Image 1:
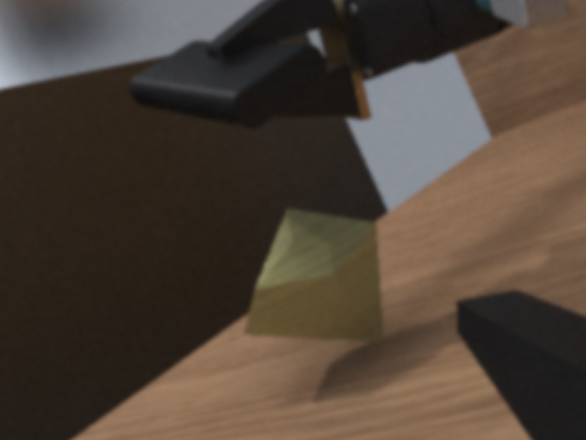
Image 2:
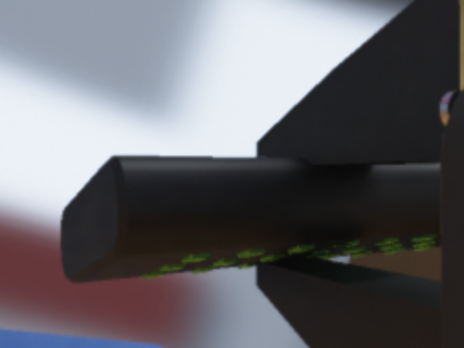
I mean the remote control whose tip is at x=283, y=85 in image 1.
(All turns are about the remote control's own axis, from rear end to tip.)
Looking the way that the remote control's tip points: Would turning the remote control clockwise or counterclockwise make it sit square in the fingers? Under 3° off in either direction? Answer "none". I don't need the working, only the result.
counterclockwise
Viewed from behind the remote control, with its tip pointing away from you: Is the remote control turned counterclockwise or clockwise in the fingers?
clockwise
